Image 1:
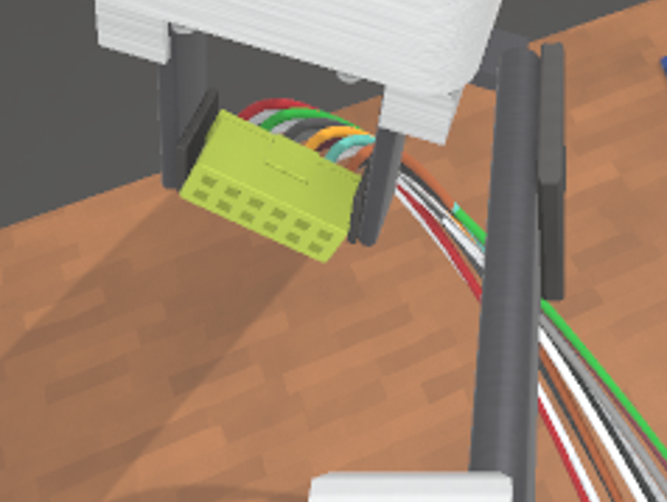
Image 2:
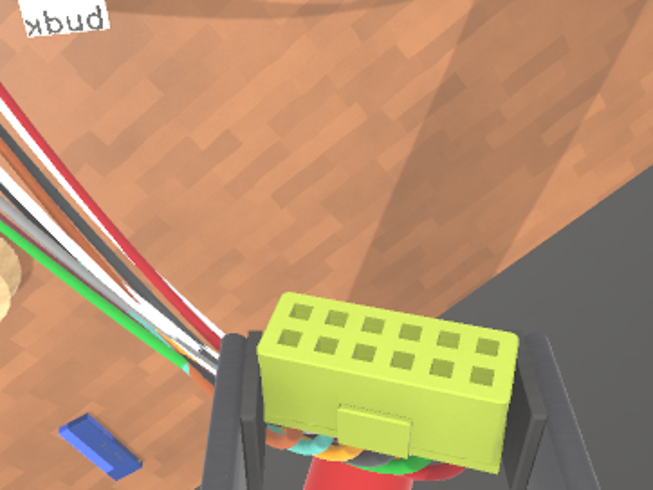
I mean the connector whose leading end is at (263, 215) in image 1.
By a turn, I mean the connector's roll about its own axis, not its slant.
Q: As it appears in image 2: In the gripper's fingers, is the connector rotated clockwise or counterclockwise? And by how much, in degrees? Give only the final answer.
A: 17° clockwise
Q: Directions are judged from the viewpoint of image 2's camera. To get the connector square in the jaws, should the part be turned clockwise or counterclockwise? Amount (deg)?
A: 17° counterclockwise
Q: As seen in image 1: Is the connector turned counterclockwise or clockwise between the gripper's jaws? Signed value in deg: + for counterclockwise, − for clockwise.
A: -17
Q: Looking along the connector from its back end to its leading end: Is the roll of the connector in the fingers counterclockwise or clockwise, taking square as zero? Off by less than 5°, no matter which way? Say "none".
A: Counterclockwise
